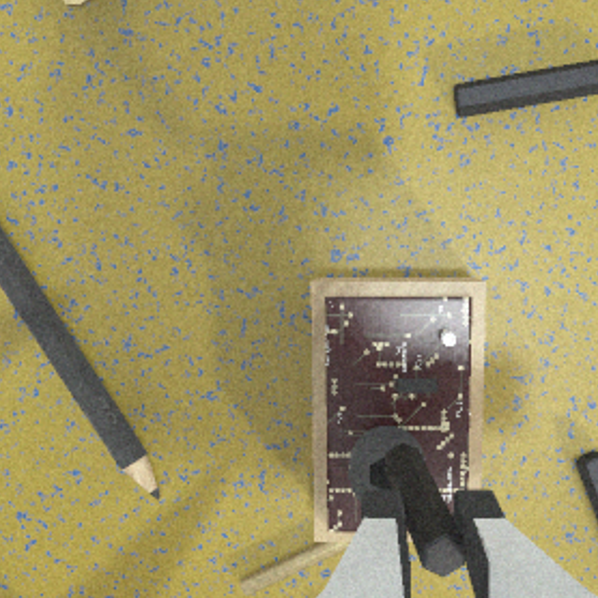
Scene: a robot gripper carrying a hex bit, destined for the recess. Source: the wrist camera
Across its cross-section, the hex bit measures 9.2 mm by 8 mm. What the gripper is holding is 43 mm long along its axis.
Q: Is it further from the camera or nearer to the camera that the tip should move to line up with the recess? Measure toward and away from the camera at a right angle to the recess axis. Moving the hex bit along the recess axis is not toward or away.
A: further
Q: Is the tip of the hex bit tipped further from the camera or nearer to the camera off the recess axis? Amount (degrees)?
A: 10° nearer
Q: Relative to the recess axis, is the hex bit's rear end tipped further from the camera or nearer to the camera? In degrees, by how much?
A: 10° further
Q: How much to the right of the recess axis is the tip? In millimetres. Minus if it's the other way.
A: 3.7
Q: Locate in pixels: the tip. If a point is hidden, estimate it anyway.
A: [401, 459]
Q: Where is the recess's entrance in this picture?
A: [387, 475]
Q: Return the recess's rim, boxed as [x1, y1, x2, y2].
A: [370, 456, 405, 493]
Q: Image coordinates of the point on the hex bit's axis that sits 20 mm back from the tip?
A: [419, 499]
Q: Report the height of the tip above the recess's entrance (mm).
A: 8.9
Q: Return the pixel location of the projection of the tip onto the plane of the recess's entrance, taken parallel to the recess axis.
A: [400, 449]
